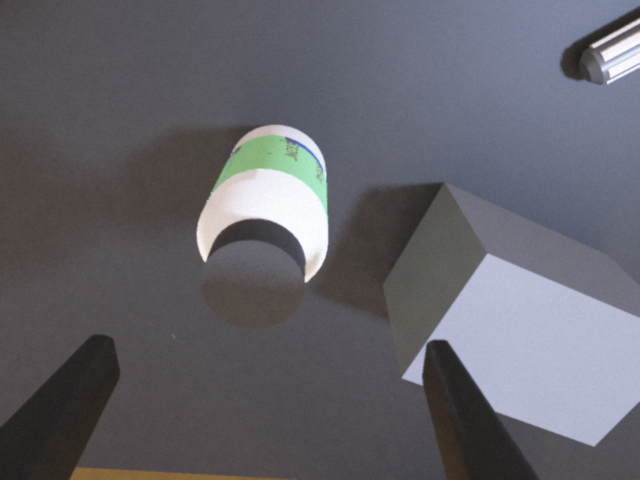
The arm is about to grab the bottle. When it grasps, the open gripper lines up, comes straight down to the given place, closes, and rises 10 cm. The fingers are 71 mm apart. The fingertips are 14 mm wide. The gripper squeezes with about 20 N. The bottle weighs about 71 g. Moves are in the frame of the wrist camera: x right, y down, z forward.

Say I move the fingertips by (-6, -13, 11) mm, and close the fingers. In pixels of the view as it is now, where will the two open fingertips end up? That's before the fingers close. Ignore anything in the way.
(109, 294) and (389, 298)

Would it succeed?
No.

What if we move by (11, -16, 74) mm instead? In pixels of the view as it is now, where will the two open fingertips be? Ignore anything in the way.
(224, 269) and (412, 272)

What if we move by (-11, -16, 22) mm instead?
(107, 279) and (366, 283)

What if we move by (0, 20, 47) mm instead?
(175, 385) and (394, 388)

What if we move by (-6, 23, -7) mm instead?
(77, 466) and (403, 470)

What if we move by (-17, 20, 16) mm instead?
(77, 419) and (348, 422)

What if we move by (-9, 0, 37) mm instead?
(135, 327) and (369, 331)
